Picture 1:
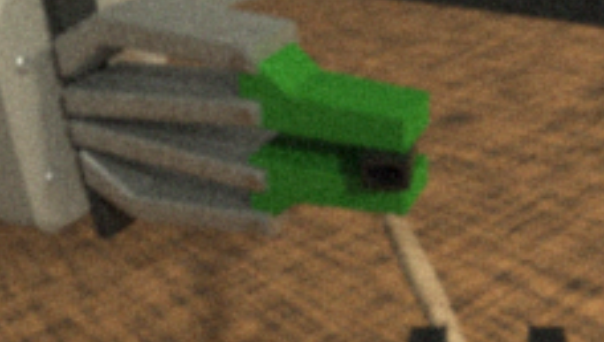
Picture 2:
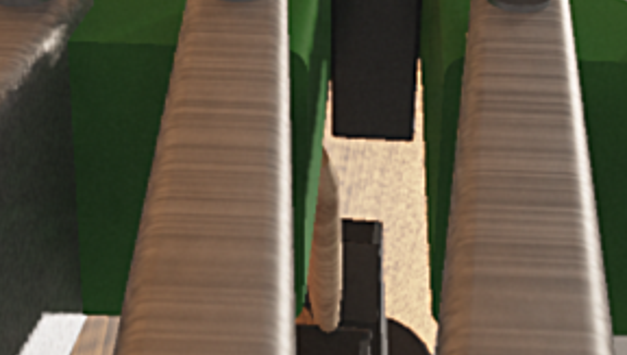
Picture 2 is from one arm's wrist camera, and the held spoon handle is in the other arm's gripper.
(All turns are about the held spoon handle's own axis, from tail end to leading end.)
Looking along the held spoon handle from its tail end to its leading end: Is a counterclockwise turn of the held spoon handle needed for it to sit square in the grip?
Yes
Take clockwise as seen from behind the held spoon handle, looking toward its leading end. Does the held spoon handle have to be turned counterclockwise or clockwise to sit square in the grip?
Counterclockwise
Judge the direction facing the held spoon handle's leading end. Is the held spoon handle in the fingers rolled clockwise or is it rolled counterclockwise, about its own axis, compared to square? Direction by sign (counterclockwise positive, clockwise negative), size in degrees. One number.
32
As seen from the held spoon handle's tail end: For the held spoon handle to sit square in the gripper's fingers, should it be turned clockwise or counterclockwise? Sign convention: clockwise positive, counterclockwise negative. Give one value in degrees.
-32
